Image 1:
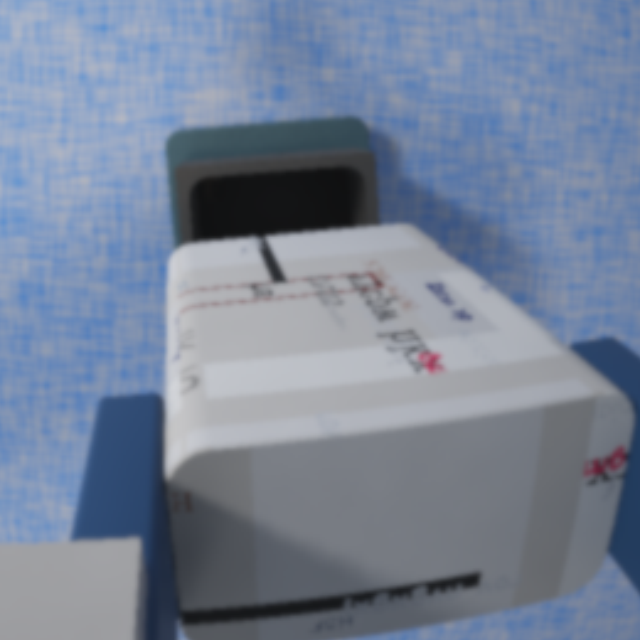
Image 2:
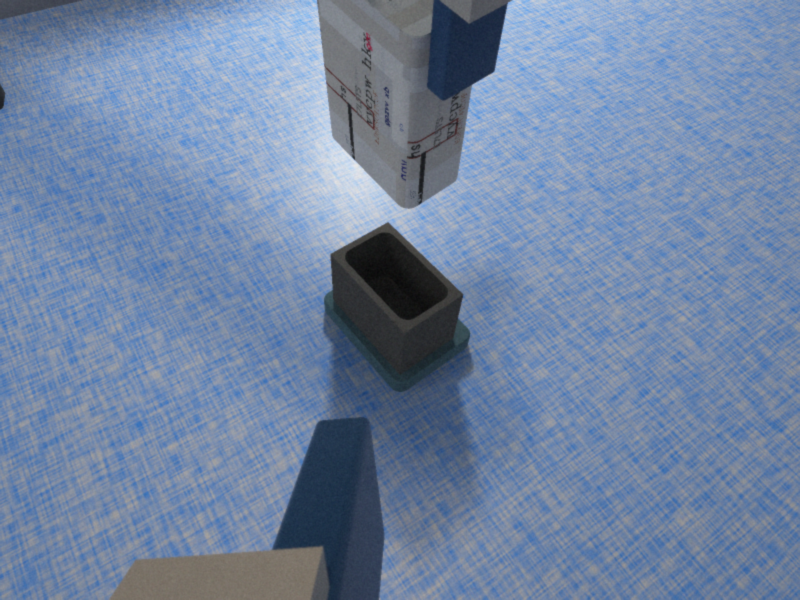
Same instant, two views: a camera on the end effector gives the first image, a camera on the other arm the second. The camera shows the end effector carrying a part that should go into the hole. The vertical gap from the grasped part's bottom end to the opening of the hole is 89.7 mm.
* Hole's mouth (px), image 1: (280, 222)
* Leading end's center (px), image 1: (302, 303)
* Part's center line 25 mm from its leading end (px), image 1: (324, 347)
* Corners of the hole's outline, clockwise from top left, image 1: (187, 178), (364, 164), (370, 266), (196, 279)
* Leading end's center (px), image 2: (393, 154)
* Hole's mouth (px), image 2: (395, 273)
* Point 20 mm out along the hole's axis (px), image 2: (397, 250)
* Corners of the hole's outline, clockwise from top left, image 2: (340, 255), (387, 228), (453, 293), (405, 324)
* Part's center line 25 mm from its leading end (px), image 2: (394, 112)
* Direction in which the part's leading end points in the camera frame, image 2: [-0.02, 0.48, 0.88]
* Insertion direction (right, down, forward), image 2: [-0.05, 0.59, 0.81]
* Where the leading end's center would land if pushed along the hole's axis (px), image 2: (386, 278)
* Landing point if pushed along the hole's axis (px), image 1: (280, 240)

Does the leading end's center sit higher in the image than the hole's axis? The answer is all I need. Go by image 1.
No

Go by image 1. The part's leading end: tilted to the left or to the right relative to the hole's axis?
Left

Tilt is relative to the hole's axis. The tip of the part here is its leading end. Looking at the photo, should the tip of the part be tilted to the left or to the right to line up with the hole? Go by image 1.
To the right.

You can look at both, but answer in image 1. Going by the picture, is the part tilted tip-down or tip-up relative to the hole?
tip-up
